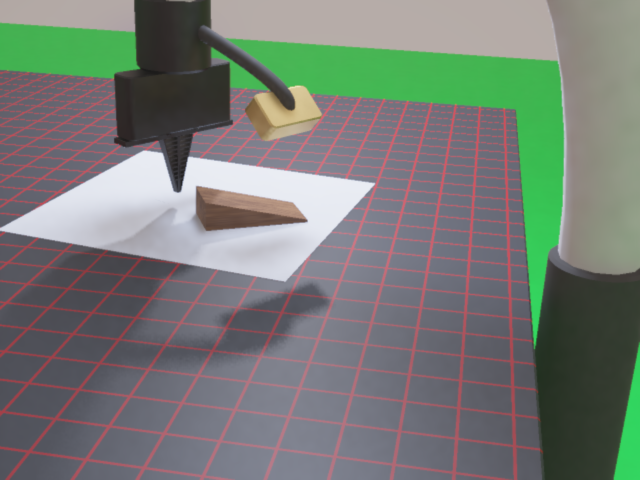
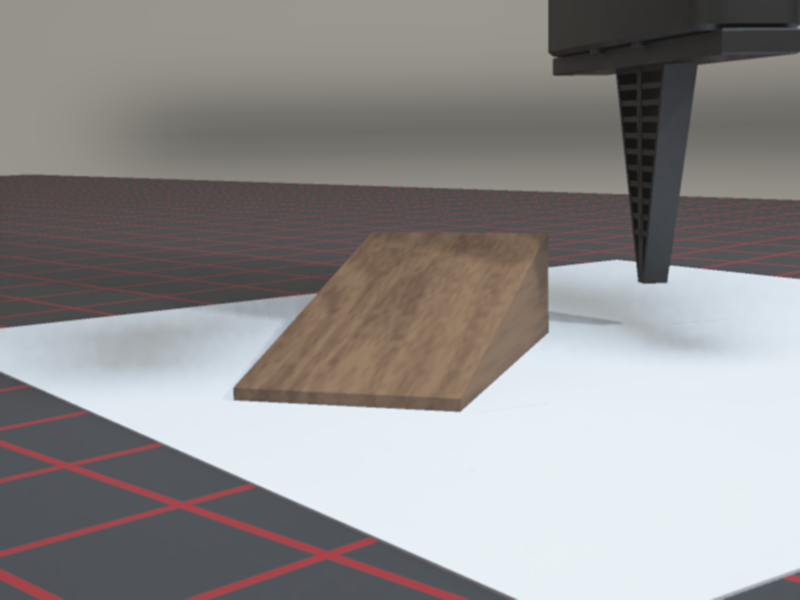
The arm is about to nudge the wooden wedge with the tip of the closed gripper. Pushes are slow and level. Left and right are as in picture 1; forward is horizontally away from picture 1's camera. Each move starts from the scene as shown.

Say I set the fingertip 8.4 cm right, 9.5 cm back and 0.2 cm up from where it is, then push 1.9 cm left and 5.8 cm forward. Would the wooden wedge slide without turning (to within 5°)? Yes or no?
Yes

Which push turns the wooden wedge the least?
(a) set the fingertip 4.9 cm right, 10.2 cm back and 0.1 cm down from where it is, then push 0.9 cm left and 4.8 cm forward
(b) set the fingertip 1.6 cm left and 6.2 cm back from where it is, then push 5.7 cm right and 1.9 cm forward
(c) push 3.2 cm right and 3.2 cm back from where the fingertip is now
(b)

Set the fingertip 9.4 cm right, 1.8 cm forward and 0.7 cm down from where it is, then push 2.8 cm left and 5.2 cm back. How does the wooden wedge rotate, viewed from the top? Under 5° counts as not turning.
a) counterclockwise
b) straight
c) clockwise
c

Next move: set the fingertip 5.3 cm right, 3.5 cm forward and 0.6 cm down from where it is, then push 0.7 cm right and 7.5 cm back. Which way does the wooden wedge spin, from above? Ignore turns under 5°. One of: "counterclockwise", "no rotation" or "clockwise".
counterclockwise

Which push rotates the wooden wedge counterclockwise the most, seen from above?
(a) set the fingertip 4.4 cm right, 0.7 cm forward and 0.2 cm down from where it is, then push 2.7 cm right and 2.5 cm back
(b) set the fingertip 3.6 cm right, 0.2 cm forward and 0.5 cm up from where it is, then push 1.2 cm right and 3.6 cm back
(b)

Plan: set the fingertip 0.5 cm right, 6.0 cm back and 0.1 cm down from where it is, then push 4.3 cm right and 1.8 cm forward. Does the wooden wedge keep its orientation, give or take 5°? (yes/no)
yes
